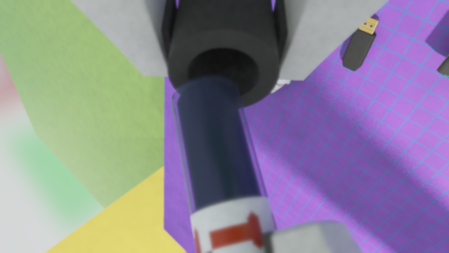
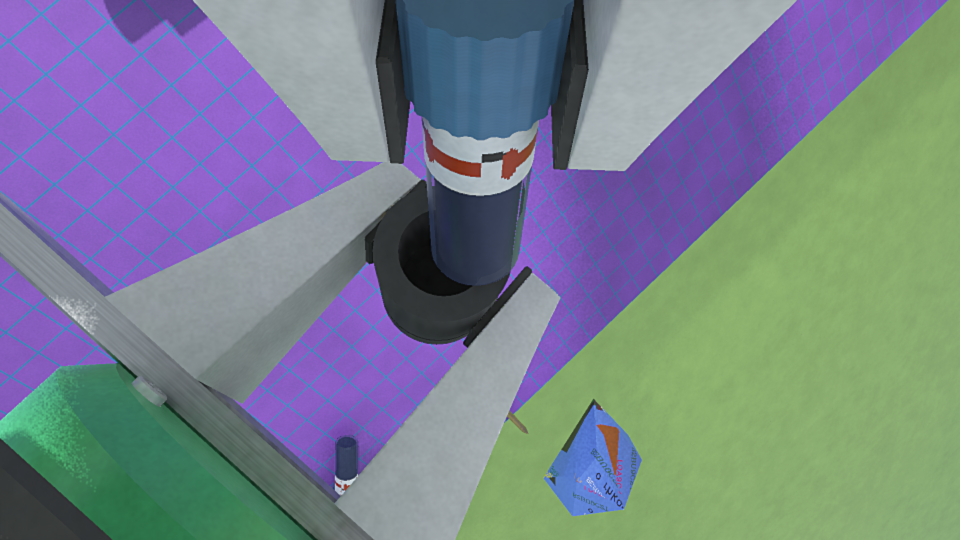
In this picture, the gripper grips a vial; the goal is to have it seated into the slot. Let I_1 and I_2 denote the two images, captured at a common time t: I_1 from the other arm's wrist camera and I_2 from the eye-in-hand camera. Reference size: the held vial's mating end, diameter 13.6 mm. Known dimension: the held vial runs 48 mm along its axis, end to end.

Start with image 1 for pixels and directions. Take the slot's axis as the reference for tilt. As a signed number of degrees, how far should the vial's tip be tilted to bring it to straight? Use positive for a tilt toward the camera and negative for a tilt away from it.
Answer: -10°

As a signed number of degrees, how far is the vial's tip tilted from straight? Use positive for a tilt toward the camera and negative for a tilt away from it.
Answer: +10°

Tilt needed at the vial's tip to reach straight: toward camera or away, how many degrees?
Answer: Away, 10°

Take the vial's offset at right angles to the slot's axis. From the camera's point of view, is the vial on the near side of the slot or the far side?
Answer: The far side.

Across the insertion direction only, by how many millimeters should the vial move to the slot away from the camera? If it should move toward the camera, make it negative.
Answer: -3.2 mm

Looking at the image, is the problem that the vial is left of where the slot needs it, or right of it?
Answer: It's left of it.

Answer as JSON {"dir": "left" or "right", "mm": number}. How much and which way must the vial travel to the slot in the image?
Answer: {"dir": "right", "mm": 3.7}

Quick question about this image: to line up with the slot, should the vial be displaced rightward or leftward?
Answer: It should be displaced rightward.

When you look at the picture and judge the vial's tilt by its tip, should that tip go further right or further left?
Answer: The tip should go further right.

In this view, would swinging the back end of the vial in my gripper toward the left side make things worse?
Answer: No

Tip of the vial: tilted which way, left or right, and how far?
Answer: 14° to the left
